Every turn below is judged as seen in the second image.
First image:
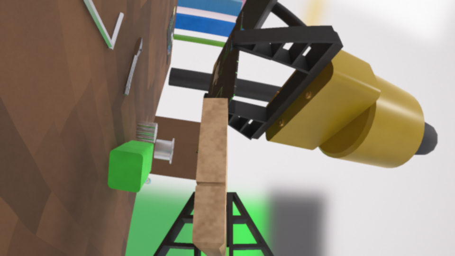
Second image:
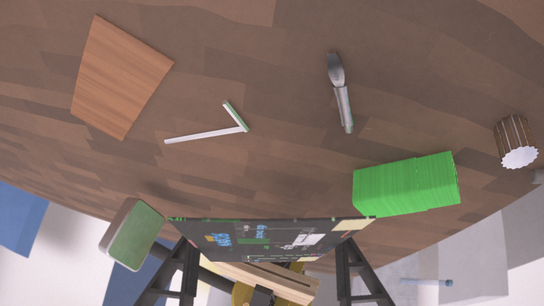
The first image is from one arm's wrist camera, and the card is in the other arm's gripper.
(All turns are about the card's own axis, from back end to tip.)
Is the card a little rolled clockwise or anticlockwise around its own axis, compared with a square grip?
Anticlockwise
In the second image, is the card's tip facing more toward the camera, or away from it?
Away
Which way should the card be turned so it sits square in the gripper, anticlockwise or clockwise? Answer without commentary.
Clockwise
